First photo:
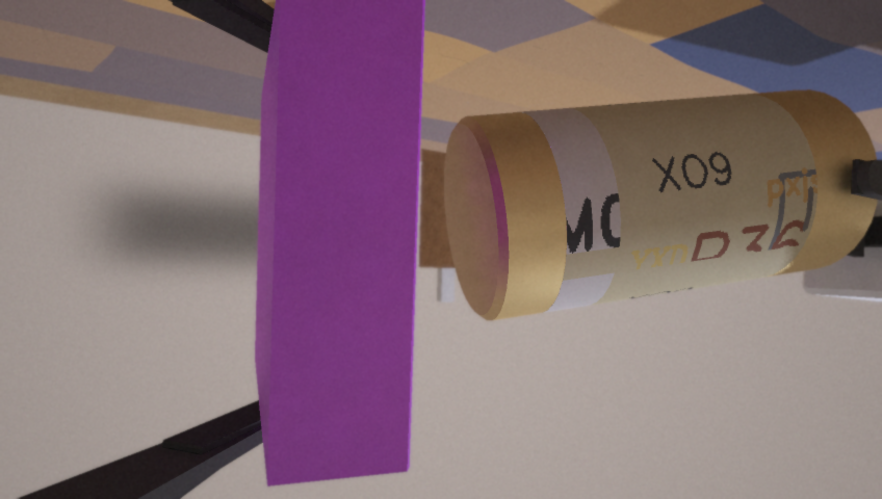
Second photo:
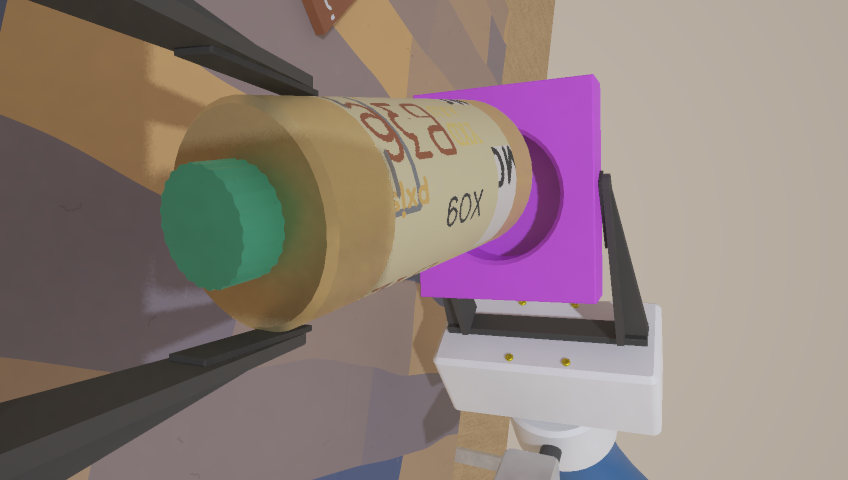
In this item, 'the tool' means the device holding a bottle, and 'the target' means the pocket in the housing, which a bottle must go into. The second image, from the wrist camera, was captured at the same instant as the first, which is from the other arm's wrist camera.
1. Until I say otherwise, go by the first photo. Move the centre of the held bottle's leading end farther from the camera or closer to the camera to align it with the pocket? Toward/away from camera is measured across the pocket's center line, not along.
Closer
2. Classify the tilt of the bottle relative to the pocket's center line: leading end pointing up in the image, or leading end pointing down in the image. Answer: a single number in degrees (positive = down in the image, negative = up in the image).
9
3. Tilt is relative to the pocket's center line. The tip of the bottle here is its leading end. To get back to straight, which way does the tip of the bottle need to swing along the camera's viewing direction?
Toward the camera
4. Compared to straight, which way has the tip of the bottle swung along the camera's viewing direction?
Away from the camera
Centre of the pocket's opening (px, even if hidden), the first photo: (363, 218)
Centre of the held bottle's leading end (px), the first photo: (467, 220)
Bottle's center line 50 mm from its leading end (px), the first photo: (620, 202)
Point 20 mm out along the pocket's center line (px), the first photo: (436, 221)
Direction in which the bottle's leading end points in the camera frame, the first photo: [-0.97, 0.13, -0.21]
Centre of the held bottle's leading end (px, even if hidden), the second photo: (466, 173)
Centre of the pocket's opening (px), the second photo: (492, 195)
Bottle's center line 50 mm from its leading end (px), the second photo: (397, 187)
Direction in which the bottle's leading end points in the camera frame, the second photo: [0.53, -0.20, 0.82]
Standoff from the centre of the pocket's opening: 32.7 mm
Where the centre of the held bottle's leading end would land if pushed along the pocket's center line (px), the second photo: (490, 175)
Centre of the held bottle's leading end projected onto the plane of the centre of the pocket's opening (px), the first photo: (356, 215)
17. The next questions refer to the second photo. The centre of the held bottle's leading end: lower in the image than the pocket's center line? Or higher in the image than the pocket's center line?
Higher
